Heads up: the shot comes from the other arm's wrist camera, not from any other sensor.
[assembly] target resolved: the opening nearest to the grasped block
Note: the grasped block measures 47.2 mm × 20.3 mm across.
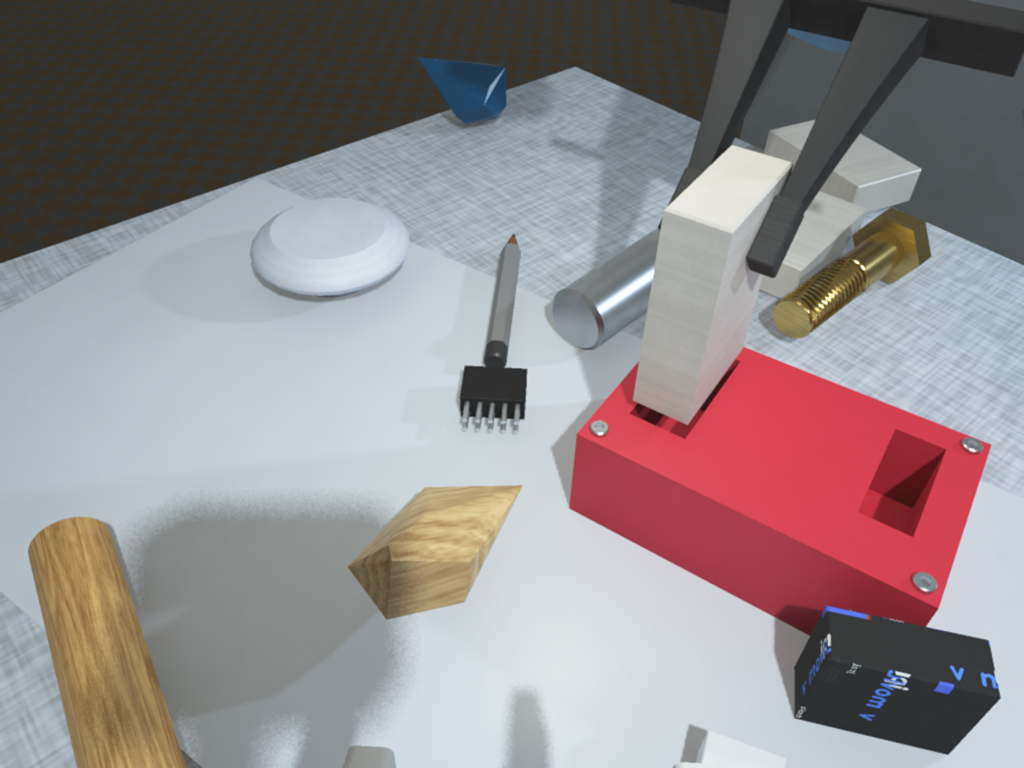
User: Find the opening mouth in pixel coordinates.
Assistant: (686, 386)
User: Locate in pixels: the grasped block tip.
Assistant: (689, 375)
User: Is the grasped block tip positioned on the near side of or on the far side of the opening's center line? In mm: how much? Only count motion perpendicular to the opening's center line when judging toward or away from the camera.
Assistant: 0.0 mm
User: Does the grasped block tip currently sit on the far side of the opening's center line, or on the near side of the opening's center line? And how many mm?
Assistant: 0.0 mm
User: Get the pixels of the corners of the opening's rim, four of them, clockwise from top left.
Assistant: (688, 340), (740, 361), (685, 439), (629, 413)
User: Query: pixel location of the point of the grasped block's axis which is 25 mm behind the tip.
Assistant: (701, 319)
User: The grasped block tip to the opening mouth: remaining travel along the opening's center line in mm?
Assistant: 5.5 mm
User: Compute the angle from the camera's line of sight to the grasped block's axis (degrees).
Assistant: 49
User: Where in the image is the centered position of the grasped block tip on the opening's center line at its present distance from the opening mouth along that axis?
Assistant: (689, 375)
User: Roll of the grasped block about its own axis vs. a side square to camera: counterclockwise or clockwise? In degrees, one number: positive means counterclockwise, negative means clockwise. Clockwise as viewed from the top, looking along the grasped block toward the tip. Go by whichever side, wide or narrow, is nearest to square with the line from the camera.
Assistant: -17
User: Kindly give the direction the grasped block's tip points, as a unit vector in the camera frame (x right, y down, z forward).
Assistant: [-0.01, 0.73, 0.68]
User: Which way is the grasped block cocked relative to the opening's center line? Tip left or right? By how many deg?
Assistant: 0°
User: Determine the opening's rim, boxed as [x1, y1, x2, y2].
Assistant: [629, 340, 740, 439]
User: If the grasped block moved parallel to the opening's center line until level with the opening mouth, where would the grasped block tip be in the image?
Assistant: (686, 386)
